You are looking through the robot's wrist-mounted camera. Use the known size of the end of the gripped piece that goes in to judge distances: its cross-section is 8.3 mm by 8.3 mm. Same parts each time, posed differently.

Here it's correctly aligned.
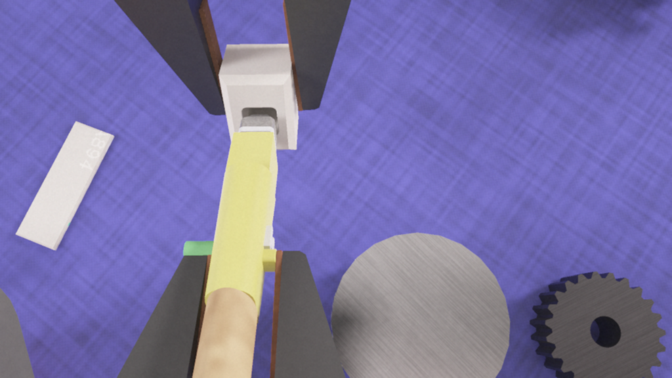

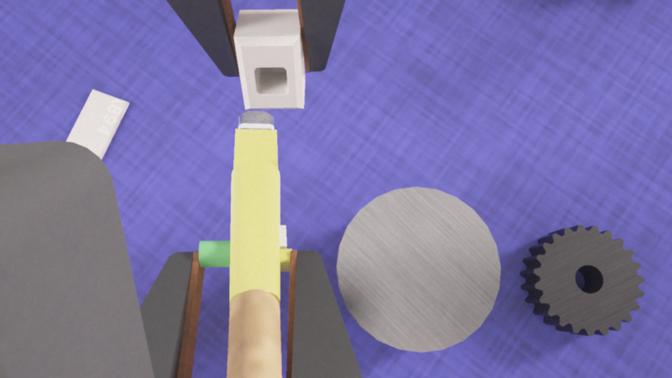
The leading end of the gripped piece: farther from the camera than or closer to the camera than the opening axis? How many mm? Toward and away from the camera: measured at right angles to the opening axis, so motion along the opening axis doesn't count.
closer, 0.3 mm
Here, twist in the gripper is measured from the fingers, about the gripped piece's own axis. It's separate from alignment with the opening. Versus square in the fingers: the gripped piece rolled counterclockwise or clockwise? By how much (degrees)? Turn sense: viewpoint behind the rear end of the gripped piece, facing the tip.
clockwise, 7°
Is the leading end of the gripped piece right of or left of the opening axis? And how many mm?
left, 2.7 mm
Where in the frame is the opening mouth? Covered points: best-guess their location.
(271, 81)
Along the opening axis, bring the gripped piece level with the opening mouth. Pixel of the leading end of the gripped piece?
(261, 78)
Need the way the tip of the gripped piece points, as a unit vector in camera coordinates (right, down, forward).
[-0.10, -0.72, 0.69]

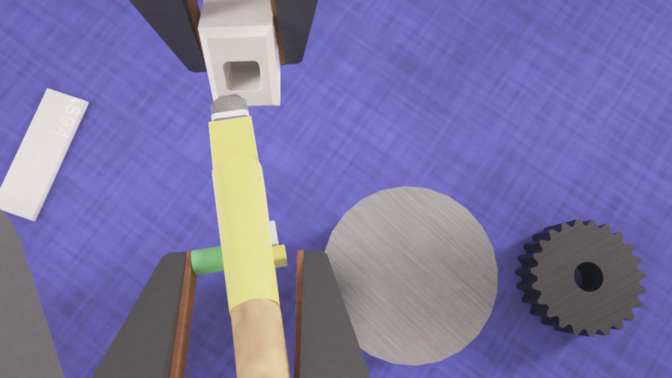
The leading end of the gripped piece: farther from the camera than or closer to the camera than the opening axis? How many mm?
farther, 2.8 mm
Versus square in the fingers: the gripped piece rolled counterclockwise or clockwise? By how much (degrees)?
clockwise, 1°
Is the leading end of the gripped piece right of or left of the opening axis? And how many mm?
left, 2.7 mm
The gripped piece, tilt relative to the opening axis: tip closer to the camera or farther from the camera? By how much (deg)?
closer, 5°
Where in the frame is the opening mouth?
(242, 76)
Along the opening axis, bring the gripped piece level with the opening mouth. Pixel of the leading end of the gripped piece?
(231, 84)
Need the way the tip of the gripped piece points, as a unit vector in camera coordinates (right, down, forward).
[-0.20, -0.80, 0.56]

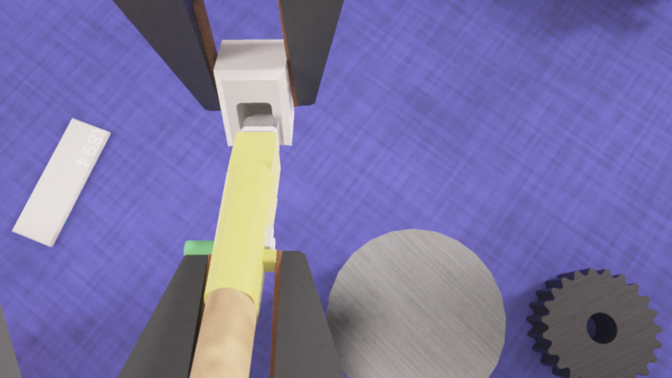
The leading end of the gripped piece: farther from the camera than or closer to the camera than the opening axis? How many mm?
farther, 0.4 mm
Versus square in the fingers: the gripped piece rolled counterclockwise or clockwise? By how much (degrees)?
0°
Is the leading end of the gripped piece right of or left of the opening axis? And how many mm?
right, 2.2 mm
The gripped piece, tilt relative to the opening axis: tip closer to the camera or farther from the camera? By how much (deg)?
0°
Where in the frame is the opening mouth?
(255, 117)
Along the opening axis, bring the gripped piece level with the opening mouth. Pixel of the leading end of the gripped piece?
(264, 120)
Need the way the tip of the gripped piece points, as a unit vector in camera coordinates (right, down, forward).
[0.01, -0.70, 0.71]

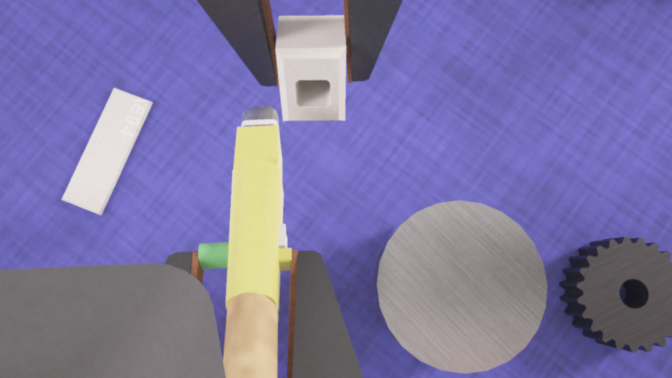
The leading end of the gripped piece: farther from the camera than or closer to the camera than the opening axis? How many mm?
farther, 1.6 mm
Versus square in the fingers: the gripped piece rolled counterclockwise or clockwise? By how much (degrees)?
0°
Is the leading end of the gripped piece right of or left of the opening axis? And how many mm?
left, 12.6 mm
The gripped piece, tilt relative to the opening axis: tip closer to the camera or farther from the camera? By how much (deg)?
farther, 1°
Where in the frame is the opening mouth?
(313, 94)
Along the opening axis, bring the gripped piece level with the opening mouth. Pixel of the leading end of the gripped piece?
(264, 94)
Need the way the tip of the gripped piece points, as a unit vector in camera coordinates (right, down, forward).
[-0.06, -0.75, 0.66]

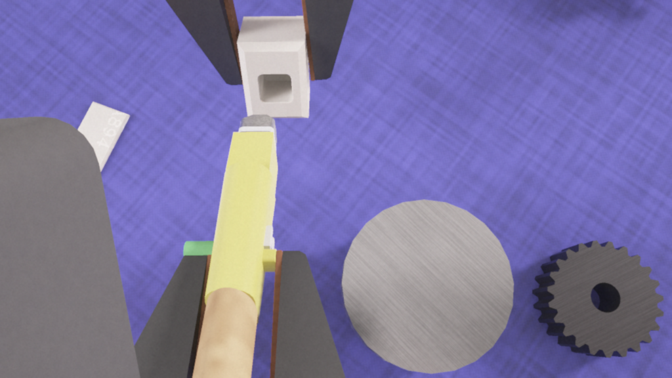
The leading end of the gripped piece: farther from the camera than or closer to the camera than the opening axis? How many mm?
farther, 2.8 mm
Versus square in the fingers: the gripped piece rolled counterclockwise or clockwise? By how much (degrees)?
0°
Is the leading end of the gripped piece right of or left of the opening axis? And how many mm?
left, 2.6 mm
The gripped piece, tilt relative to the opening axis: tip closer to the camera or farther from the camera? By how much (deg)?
closer, 1°
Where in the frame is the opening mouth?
(275, 88)
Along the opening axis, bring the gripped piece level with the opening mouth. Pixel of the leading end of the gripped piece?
(264, 95)
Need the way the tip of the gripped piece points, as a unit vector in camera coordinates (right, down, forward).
[-0.01, -0.70, 0.71]

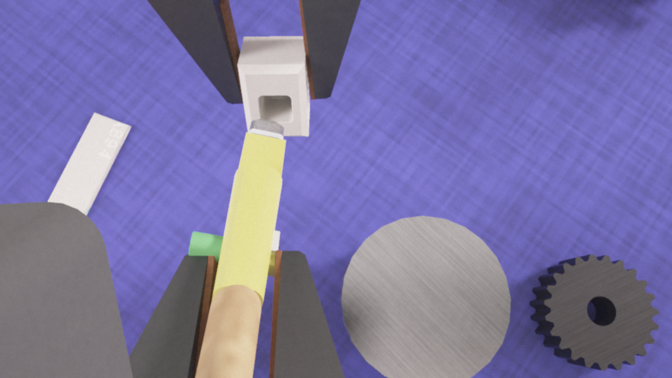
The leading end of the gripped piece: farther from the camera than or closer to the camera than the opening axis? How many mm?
closer, 0.7 mm
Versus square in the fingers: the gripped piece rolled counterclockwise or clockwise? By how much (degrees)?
clockwise, 15°
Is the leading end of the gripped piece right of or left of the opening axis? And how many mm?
left, 1.7 mm
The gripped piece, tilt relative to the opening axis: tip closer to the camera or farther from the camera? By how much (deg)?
farther, 2°
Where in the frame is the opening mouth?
(275, 109)
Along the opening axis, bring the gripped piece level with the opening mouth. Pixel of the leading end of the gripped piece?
(269, 106)
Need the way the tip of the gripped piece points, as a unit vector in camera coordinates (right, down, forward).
[0.00, -0.67, 0.74]

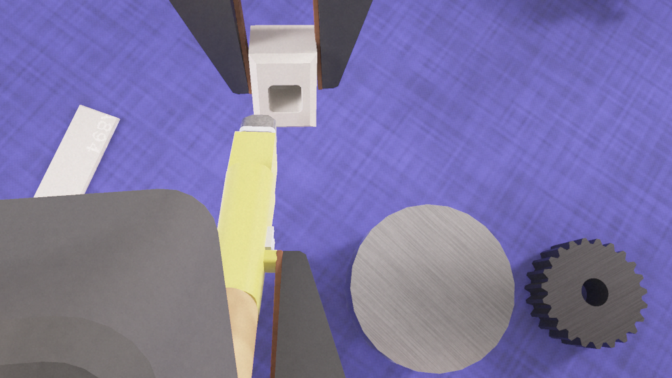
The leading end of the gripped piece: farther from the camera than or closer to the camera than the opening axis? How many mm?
farther, 0.6 mm
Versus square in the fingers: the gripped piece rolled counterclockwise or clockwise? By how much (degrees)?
clockwise, 3°
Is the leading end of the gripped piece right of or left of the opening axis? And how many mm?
left, 6.2 mm
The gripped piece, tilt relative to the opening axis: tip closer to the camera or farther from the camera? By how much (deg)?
0°
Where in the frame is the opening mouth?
(285, 99)
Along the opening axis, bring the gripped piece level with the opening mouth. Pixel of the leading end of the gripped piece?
(261, 100)
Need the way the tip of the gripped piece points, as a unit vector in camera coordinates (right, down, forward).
[-0.01, -0.70, 0.71]
